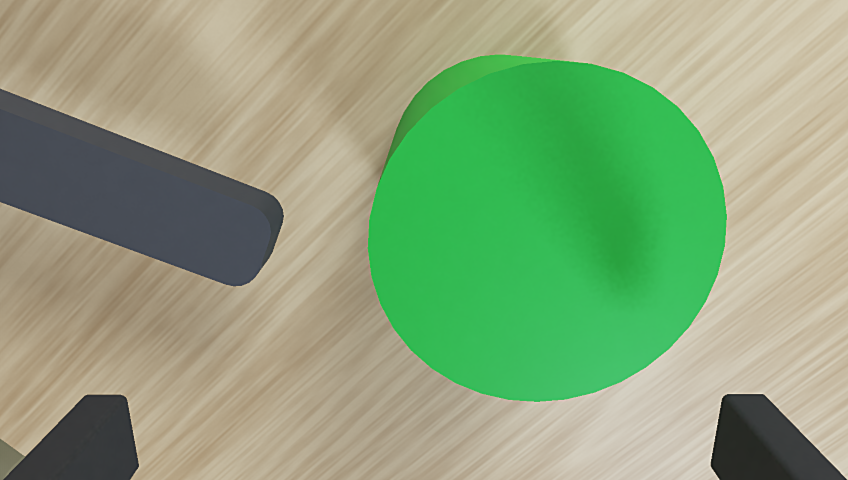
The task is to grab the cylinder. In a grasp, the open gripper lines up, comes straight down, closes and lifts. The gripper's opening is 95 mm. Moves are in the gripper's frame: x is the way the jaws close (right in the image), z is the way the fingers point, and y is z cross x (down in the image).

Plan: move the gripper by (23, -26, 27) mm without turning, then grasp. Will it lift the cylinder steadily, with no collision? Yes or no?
Yes
